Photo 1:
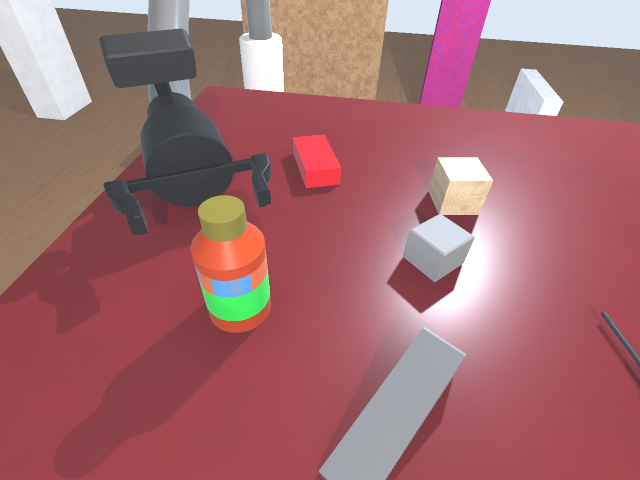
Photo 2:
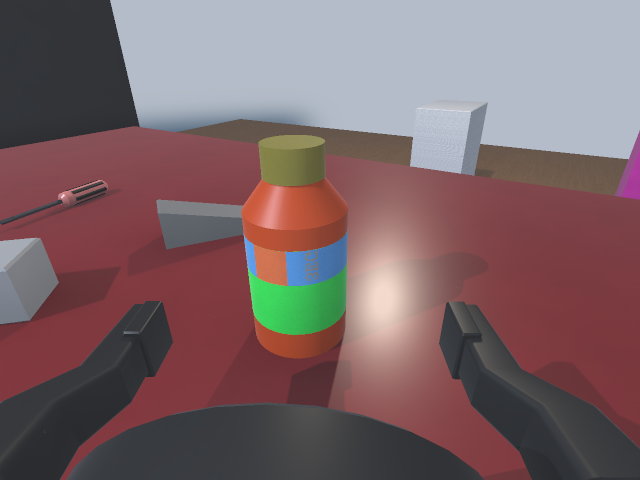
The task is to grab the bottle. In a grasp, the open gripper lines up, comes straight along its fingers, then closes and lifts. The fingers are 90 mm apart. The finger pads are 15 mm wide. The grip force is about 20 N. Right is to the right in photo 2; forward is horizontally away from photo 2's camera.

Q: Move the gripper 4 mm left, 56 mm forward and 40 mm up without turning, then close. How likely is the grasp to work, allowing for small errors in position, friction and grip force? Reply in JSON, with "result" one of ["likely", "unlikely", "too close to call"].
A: {"result": "too close to call"}
